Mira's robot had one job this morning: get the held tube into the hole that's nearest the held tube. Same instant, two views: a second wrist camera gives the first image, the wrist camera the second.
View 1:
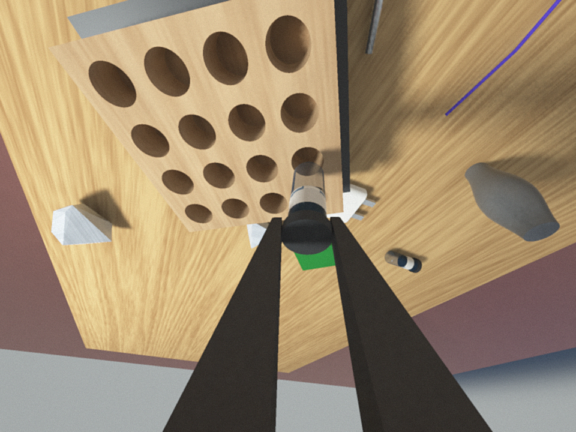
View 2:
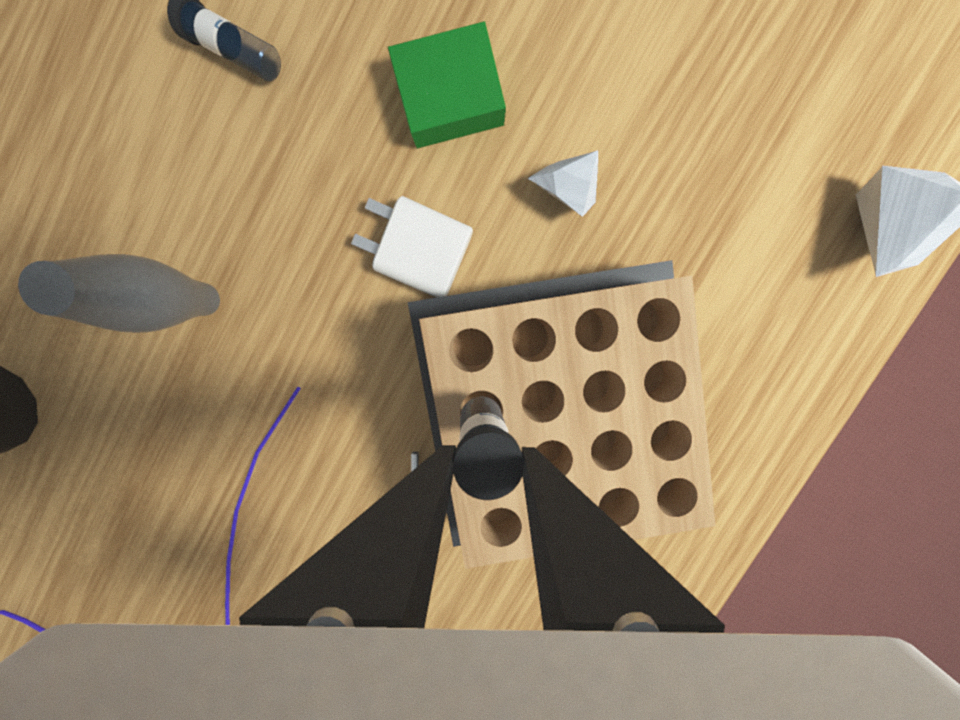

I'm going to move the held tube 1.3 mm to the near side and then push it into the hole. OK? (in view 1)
Not yet. Swing the held tube's rear end 3 deg right and 3 deg to the far side, pivoting on its tip. Then make that move, and slide it straight in.
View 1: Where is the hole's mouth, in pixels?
(307, 162)
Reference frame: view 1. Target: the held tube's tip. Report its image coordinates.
(308, 174)
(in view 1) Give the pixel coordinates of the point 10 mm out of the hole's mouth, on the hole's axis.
(308, 171)
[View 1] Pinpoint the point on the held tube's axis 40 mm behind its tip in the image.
(307, 222)
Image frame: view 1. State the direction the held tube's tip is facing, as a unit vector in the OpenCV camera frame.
[0.06, -0.66, 0.75]
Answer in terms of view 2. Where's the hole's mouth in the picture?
(481, 411)
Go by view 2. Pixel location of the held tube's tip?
(480, 415)
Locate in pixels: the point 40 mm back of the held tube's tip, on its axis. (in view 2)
(486, 453)
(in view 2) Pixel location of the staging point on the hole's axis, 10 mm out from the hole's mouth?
(481, 417)
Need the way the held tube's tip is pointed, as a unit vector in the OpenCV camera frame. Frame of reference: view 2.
[-0.09, -0.16, 0.98]
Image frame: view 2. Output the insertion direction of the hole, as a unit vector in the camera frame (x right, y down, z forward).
[-0.03, -0.12, 0.99]
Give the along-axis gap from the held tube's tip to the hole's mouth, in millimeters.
11.9 mm
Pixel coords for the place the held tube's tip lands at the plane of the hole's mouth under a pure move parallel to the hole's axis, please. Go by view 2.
(481, 409)
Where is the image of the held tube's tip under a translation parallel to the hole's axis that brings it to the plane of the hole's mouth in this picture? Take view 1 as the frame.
(308, 164)
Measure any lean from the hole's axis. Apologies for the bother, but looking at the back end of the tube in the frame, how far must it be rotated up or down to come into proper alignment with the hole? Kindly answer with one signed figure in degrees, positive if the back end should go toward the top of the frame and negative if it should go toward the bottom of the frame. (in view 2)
+2°
